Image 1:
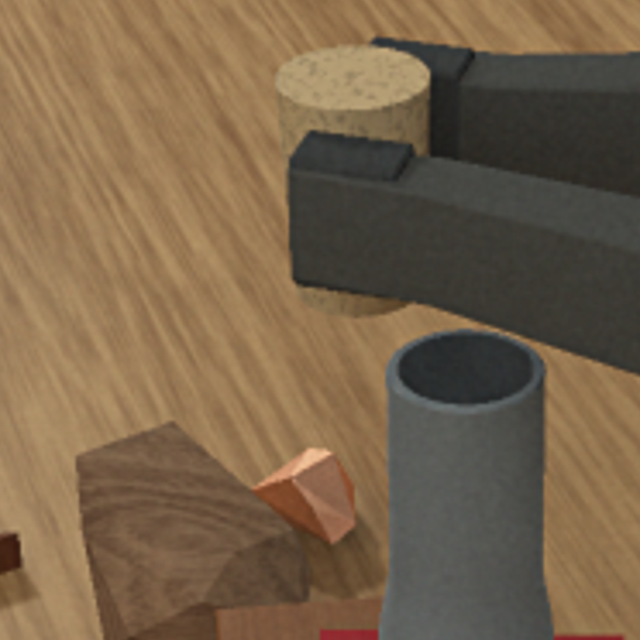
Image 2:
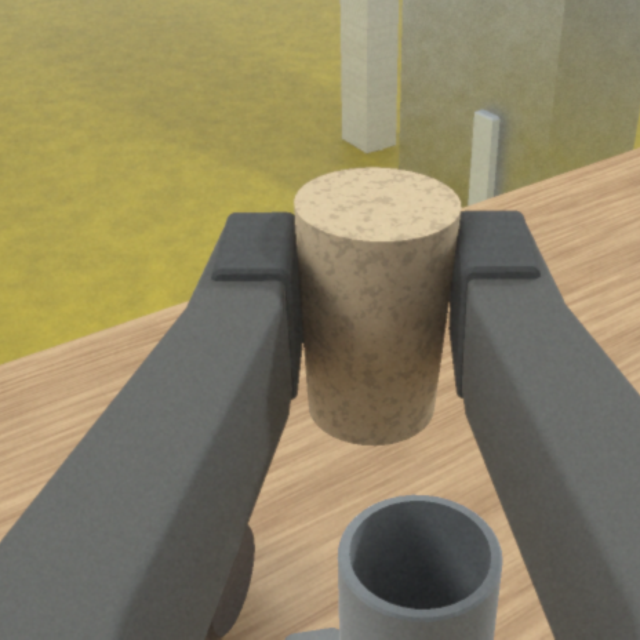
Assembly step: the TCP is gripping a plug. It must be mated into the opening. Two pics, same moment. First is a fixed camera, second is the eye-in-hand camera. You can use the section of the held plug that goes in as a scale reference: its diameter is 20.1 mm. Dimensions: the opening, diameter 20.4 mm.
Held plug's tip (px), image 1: [359, 286]
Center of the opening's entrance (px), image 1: [465, 368]
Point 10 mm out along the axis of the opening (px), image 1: [465, 310]
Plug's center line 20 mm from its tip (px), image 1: [355, 161]
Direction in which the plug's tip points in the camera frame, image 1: [0.02, 0.84, 0.55]
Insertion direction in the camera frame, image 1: [0.01, 0.82, 0.57]
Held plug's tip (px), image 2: [371, 404]
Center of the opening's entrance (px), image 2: [420, 551]
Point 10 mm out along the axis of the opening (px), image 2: [422, 501]
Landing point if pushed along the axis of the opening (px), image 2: [371, 483]
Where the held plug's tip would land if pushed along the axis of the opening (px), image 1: [361, 379]

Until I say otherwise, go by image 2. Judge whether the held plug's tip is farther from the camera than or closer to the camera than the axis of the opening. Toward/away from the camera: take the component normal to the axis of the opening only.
Farther

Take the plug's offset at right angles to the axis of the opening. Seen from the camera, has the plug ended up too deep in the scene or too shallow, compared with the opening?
Too deep

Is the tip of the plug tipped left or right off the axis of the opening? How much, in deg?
1° left

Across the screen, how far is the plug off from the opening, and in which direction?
7.6 mm to the left

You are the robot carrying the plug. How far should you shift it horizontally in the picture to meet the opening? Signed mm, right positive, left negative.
+7.6 mm

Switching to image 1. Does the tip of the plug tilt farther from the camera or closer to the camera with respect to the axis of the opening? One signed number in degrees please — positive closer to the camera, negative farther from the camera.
1
